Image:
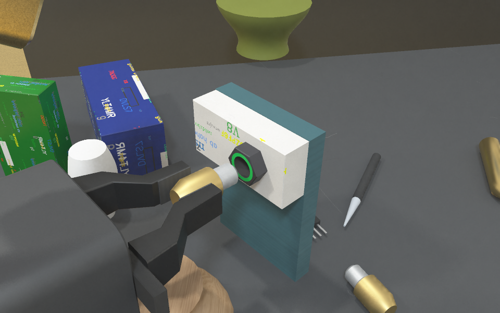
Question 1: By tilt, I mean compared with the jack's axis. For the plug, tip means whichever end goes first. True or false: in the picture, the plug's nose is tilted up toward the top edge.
False
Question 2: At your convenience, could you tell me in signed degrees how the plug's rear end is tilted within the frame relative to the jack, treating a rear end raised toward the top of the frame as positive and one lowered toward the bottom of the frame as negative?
+2°
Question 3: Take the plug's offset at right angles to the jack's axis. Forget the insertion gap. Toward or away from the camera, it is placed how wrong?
Too far away from the camera
